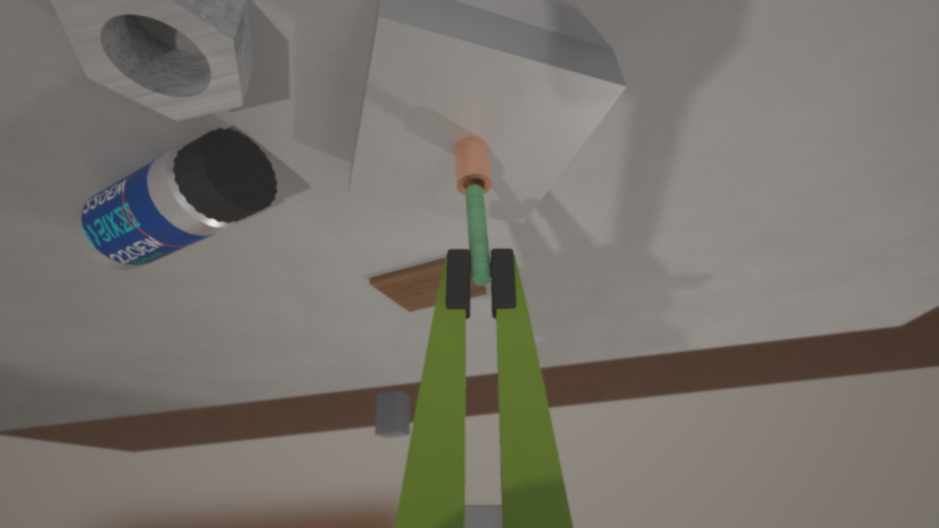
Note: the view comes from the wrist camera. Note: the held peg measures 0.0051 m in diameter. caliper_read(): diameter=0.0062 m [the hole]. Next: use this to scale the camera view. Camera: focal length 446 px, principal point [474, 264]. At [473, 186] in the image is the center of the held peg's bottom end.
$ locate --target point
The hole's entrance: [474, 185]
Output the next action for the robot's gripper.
Tilt the held peg's back end 2° farther from the camera, pivoting on its tip. Then guide it straight in.
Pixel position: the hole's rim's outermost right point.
[485, 184]
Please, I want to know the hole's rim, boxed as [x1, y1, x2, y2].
[463, 178, 485, 192]
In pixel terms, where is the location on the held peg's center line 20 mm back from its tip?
[478, 244]
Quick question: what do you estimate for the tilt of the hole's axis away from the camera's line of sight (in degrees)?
51
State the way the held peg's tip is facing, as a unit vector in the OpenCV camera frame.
[-0.06, -0.85, 0.52]
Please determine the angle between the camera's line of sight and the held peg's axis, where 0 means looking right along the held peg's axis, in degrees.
49
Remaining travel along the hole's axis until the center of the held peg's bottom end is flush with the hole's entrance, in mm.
0.2 mm
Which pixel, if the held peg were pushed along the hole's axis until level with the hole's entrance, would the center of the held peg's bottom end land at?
[473, 185]
